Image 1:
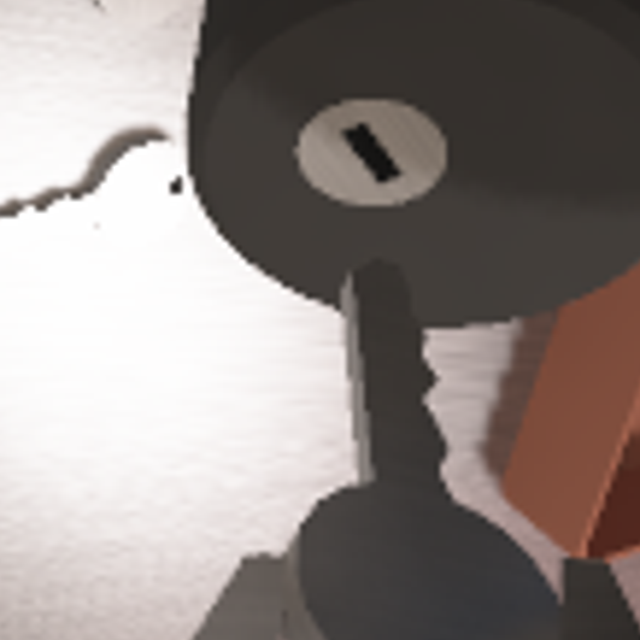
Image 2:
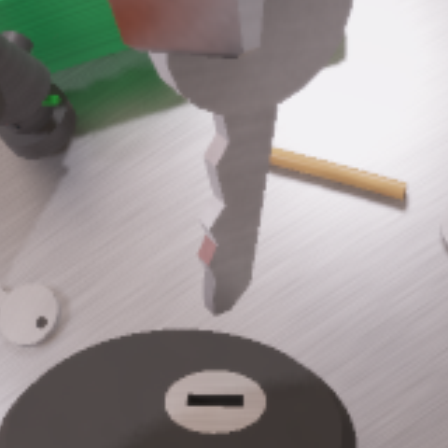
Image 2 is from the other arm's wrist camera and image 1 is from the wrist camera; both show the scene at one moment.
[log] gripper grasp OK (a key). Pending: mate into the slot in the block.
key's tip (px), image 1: (382, 272)
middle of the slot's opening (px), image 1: (372, 153)
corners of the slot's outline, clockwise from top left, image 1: (338, 131), (364, 121), (404, 175), (379, 184)
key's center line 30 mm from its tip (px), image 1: (417, 543)
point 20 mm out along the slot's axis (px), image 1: (364, 327)
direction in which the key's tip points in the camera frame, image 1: [-0.14, -0.75, 0.64]
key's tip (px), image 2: (217, 308)
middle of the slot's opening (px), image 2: (215, 400)
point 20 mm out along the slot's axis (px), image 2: (214, 263)
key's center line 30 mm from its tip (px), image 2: (247, 71)
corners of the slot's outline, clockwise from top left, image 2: (187, 394), (243, 395), (243, 407), (186, 406)
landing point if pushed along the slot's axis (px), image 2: (217, 409)
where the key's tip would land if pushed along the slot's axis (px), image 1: (387, 144)
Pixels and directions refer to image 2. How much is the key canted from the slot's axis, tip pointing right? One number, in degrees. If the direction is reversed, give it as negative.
-5.1
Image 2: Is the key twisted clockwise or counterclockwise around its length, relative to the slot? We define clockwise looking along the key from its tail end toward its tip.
counterclockwise
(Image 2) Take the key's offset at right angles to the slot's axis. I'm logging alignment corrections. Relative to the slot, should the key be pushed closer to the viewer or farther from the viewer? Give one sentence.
It should be pushed farther from the viewer.
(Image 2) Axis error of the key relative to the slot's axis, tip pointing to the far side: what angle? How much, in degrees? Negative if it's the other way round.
10.0
